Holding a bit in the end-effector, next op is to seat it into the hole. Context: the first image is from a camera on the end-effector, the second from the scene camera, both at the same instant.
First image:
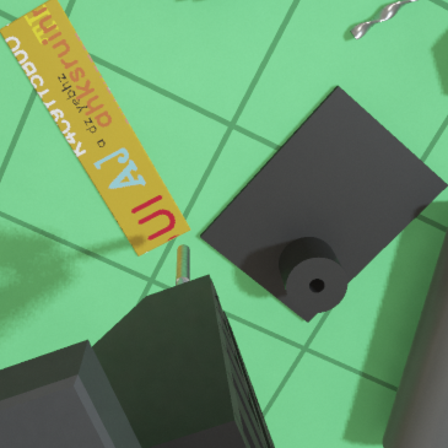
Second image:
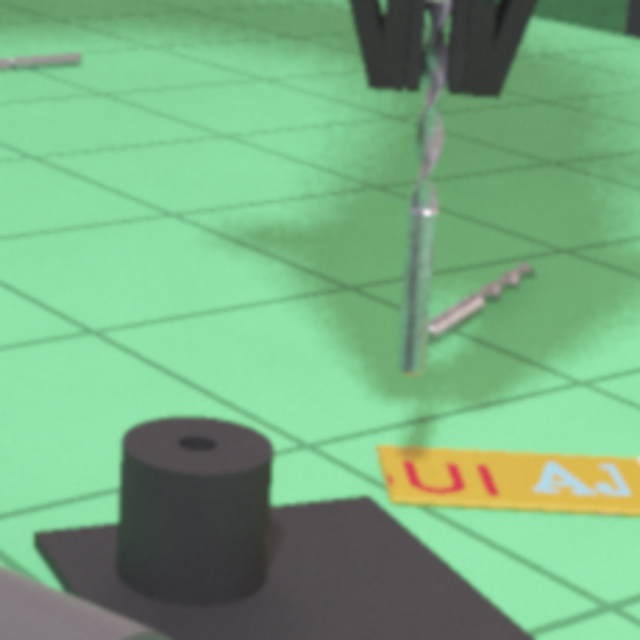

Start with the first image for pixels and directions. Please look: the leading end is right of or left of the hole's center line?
left
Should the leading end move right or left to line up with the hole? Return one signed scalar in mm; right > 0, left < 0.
36
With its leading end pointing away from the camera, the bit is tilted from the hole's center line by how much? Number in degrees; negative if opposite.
0
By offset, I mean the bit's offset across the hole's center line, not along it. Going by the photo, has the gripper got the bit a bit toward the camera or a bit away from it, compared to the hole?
A bit toward the camera, 20 mm.
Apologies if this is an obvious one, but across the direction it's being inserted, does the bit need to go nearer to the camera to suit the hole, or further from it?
further
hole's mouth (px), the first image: (316,285)
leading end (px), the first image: (183,250)
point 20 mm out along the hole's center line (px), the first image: (331,318)
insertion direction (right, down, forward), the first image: [0.01, -0.31, 0.95]
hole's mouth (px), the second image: (197,443)
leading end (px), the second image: (410,371)
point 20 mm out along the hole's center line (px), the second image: (206,284)
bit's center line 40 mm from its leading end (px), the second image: (433,81)
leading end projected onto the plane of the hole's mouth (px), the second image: (410,372)
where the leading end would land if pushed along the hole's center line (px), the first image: (183,249)
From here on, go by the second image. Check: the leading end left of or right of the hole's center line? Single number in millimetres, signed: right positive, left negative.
26
